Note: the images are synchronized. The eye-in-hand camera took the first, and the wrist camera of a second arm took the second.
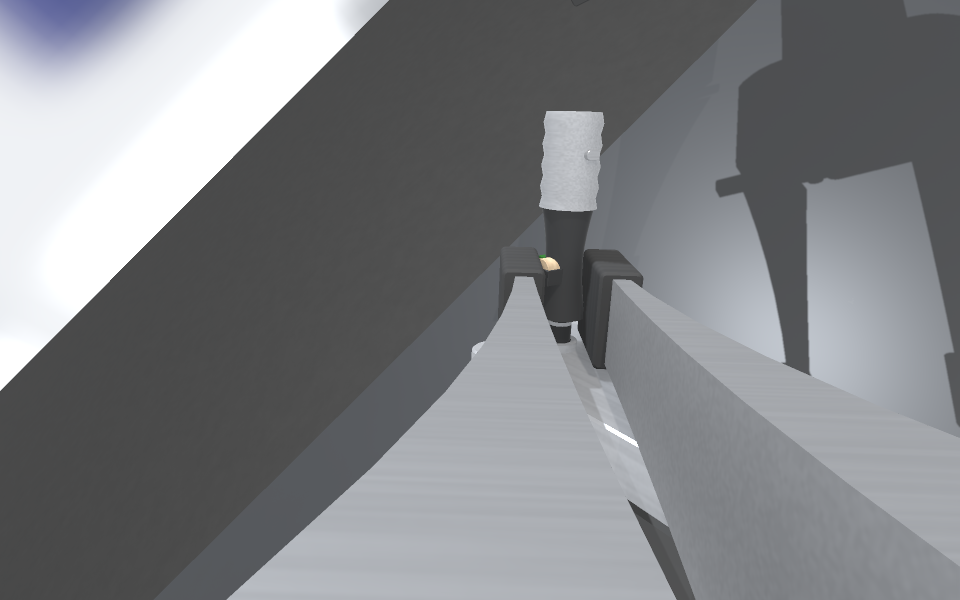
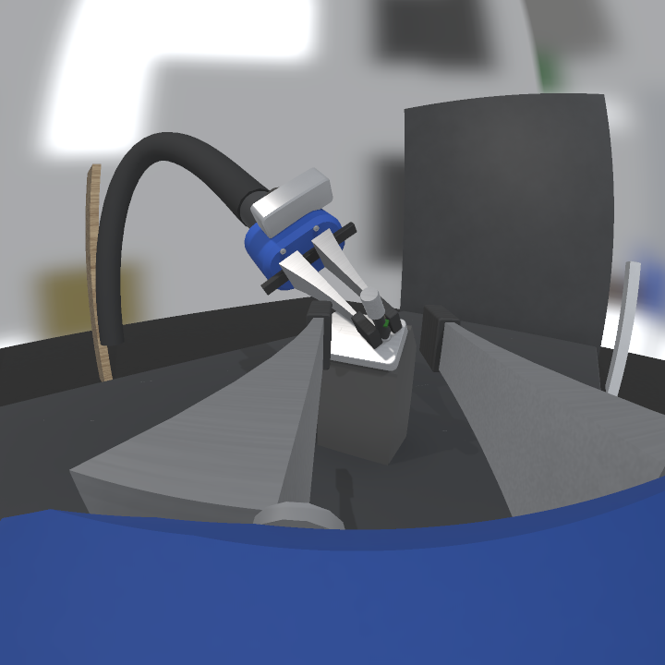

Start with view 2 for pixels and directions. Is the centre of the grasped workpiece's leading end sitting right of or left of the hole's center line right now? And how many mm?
0.1 mm left
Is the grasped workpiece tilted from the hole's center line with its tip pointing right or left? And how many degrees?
0 degrees
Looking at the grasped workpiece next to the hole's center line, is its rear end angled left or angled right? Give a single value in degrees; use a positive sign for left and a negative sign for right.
0
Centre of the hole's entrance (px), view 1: [558, 339]
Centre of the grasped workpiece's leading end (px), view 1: [558, 338]
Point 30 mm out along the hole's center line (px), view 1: [567, 198]
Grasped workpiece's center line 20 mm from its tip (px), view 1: [565, 246]
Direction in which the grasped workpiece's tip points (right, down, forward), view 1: [-0.03, 0.96, 0.29]
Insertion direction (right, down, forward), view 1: [-0.02, 0.96, 0.29]
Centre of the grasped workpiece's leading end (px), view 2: [385, 335]
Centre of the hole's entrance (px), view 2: [385, 336]
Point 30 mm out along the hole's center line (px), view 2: [375, 310]
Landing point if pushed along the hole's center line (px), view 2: [385, 336]
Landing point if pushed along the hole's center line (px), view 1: [558, 339]
